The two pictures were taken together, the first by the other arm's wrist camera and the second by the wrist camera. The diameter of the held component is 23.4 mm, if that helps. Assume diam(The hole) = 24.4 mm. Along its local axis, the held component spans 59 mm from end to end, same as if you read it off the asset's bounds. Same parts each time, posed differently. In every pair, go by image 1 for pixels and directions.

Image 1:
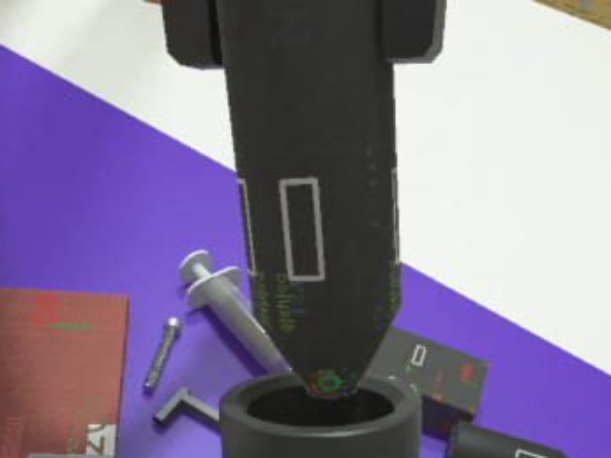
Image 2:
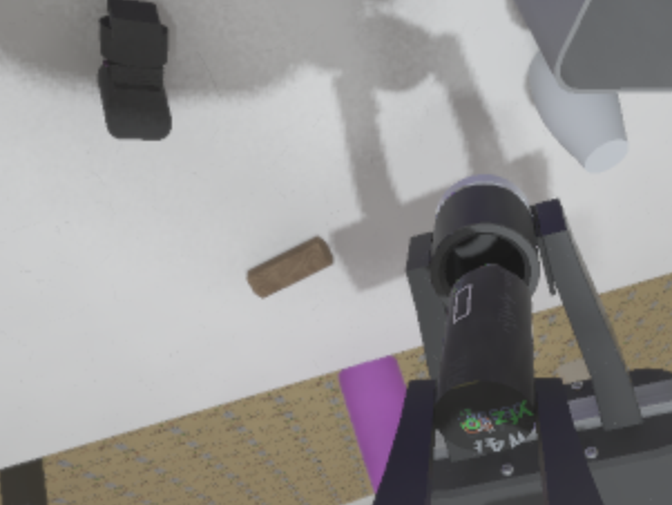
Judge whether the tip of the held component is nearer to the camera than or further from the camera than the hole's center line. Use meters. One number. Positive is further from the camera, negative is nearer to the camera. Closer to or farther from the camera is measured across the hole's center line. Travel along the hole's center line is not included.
0.000
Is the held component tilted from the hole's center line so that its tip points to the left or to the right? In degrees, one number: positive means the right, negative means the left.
3
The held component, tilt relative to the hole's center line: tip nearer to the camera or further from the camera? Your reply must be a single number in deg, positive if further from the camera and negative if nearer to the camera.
2
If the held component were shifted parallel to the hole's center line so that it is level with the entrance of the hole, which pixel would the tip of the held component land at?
(333, 397)

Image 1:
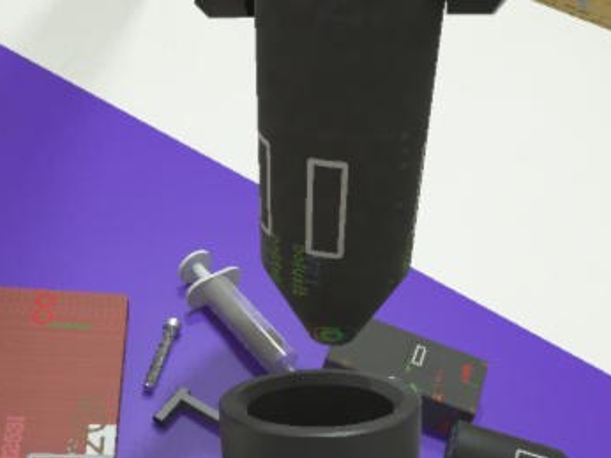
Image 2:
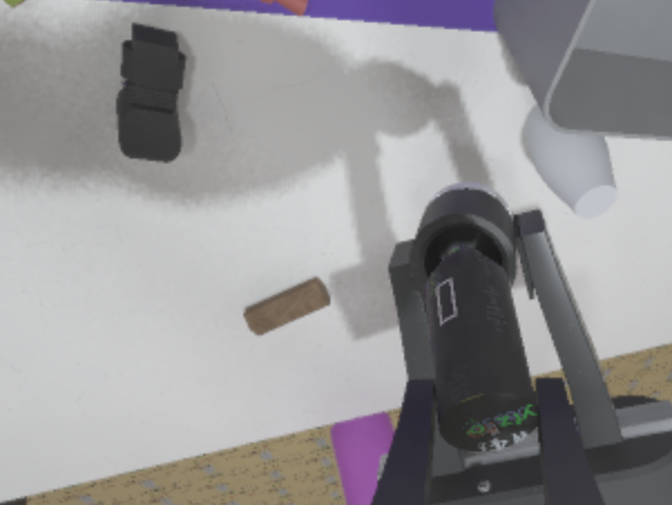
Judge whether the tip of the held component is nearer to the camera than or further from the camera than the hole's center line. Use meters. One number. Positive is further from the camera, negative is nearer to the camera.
0.007
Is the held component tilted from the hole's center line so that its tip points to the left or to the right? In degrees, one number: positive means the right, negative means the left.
-3
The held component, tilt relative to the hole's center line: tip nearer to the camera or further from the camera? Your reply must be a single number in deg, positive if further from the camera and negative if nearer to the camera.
22
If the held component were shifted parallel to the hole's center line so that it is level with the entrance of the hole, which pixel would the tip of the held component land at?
(332, 384)

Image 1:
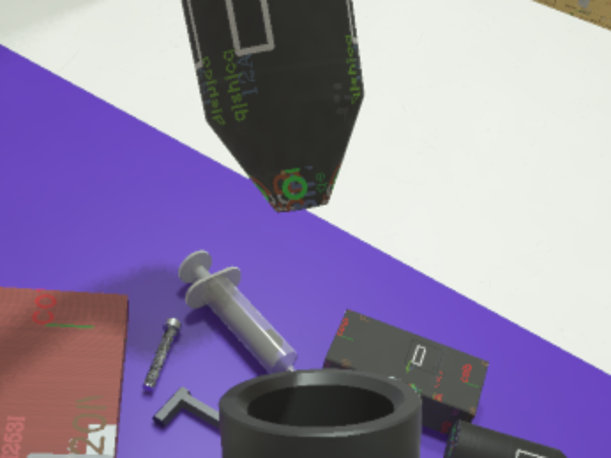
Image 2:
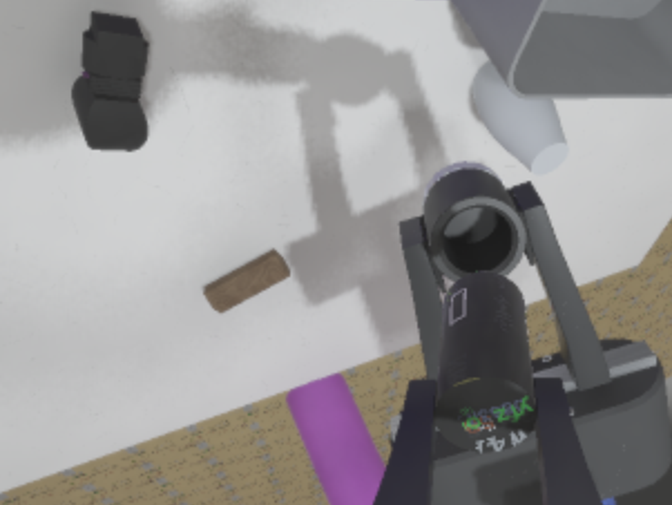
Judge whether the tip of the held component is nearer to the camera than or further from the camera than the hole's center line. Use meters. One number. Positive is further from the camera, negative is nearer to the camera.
0.002
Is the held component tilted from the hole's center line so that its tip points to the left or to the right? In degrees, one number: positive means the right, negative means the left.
9
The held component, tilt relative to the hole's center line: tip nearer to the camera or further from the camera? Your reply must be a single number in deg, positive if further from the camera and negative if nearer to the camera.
0
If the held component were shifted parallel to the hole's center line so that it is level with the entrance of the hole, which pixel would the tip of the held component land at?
(306, 393)

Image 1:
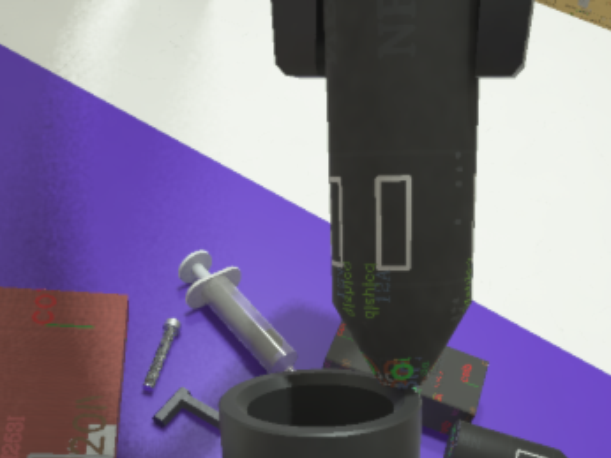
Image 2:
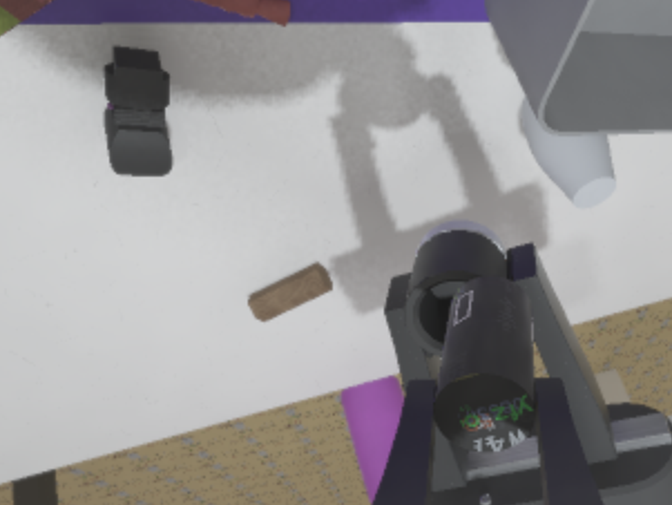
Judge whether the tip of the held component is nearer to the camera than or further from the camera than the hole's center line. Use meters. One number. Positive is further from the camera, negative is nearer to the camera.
0.008
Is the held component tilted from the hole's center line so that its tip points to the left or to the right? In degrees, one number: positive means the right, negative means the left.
1
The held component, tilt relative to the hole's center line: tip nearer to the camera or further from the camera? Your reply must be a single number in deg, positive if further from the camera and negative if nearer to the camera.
-2
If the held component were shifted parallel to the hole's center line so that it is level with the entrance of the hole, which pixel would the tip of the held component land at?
(401, 382)

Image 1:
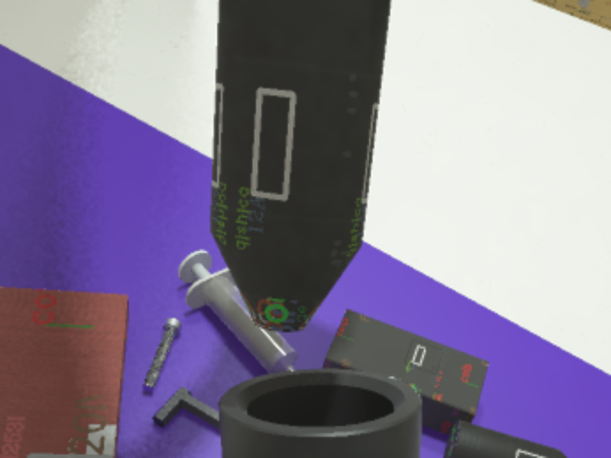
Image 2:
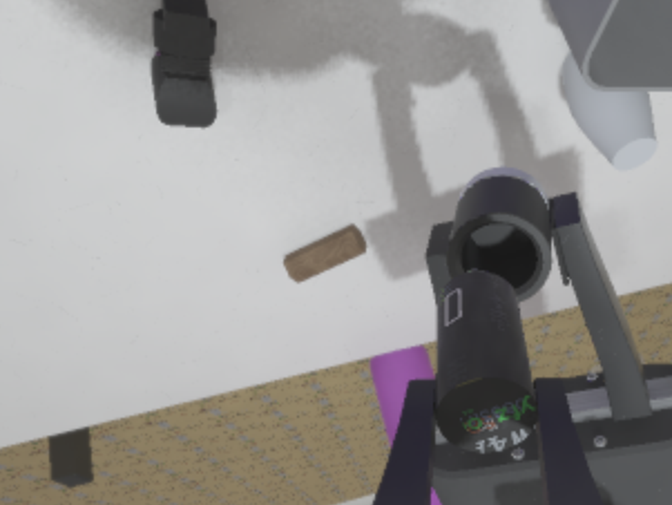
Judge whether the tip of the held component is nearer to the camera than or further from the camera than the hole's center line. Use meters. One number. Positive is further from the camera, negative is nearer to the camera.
0.002
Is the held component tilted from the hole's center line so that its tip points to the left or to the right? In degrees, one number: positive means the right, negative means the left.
-6
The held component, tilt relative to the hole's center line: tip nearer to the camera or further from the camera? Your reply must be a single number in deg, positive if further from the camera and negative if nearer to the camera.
2
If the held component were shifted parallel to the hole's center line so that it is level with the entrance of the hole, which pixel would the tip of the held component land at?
(282, 394)
